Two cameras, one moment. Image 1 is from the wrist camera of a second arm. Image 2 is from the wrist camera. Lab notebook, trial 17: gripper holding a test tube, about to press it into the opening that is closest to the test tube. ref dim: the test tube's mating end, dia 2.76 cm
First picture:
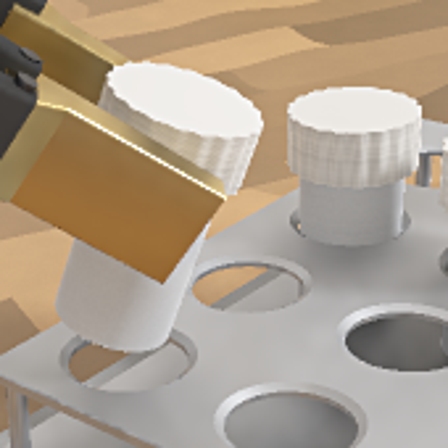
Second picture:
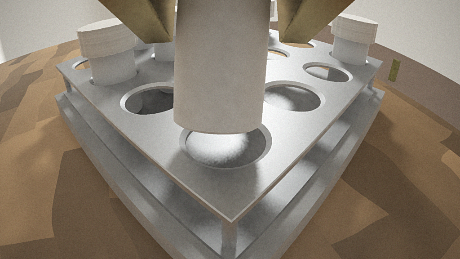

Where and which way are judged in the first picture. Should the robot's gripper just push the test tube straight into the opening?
Not yet. Tilt the test tube's top 19° left and 3° away from the camera, pivoting on its tip. Move the test tube 3.6 mm right and 2.5 mm towards the camera. Then guide it straight in.

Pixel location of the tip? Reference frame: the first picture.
(110, 319)

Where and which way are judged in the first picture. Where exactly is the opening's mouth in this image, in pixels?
(128, 355)

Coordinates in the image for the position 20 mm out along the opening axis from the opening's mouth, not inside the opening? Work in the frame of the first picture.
(124, 278)

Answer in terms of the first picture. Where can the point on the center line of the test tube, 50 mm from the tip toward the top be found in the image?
(175, 127)

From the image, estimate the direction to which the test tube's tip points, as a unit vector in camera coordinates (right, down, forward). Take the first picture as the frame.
[-0.25, 0.81, 0.53]

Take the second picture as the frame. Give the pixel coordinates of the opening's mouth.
(225, 136)

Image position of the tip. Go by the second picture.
(217, 122)

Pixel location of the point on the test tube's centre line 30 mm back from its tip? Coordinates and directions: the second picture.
(222, 25)

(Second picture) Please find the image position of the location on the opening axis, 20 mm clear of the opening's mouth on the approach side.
(225, 83)

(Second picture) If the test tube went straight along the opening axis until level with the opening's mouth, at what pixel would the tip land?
(218, 143)

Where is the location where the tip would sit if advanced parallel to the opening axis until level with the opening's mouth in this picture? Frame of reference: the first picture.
(112, 350)
